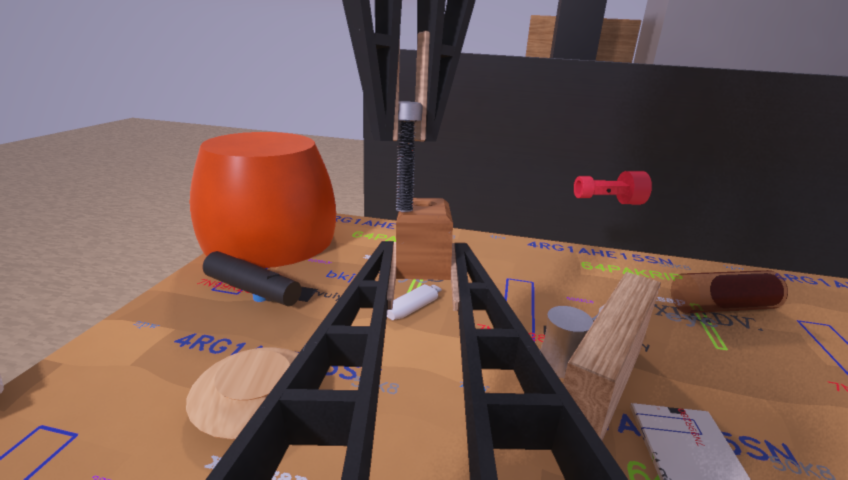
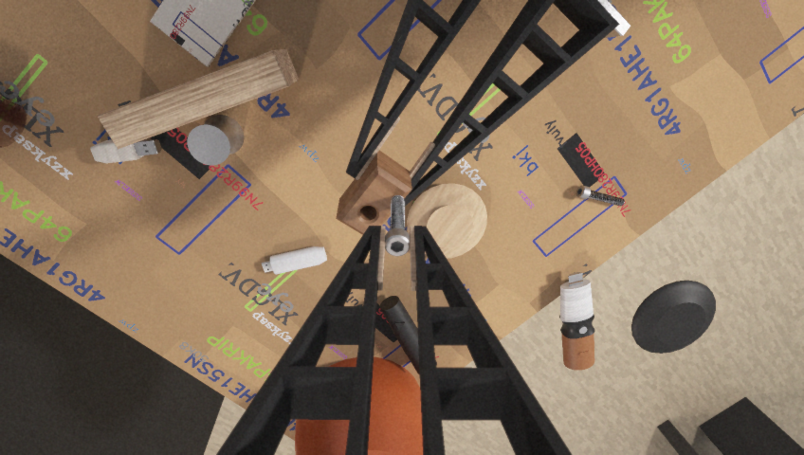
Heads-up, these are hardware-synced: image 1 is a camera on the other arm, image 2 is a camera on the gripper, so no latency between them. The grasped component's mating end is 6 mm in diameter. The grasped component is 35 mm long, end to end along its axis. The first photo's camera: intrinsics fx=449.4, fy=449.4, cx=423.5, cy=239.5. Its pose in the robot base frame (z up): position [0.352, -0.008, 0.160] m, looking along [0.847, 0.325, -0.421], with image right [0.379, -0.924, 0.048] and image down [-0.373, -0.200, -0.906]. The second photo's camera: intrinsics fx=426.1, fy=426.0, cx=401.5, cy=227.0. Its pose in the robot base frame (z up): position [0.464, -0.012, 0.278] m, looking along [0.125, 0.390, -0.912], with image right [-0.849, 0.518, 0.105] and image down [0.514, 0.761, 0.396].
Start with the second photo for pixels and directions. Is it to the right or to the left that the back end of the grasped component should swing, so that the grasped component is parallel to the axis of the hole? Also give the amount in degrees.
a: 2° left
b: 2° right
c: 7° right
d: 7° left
b
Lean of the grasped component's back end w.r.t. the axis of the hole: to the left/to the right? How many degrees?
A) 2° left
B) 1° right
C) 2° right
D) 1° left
A
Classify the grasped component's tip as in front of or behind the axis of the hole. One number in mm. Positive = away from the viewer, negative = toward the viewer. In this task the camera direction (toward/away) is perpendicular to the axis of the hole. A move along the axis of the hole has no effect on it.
-7
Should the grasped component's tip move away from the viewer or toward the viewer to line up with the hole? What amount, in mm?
away, 7 mm
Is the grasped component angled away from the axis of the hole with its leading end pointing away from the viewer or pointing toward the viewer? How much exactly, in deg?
toward, 1°
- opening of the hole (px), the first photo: [423, 203]
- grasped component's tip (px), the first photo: [404, 210]
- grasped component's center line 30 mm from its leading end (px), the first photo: [407, 119]
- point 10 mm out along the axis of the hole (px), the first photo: [424, 176]
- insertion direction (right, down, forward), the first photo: [-0.02, 0.96, 0.29]
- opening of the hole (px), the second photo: [368, 214]
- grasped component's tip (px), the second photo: [397, 200]
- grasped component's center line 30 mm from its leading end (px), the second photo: [397, 238]
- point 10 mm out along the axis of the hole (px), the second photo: [367, 225]
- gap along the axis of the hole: 0 mm
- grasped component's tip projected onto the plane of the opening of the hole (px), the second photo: [397, 200]
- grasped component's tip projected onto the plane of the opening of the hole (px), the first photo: [404, 211]
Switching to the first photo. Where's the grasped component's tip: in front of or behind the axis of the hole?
in front
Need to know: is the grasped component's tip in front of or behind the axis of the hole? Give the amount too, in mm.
in front, 13 mm
